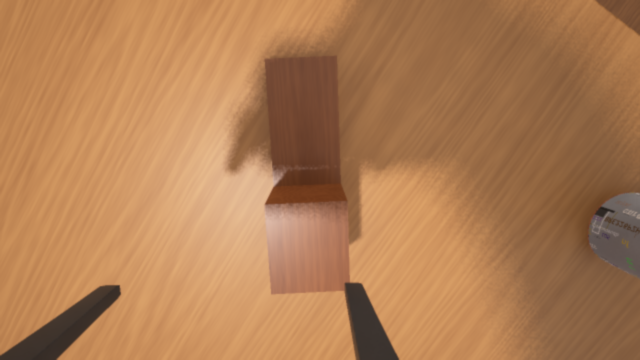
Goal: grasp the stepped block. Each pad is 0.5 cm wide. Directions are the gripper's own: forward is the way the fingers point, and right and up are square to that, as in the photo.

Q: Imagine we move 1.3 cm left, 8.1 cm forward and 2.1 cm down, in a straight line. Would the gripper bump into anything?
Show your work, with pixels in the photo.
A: Path of the gripper's tip: (233, 288) to (244, 254)
Height above the table: 11.6 cm to 3.4 cm
After 6.3 cm, a finger hits the stepped block at (318, 263).
Answer: Yes
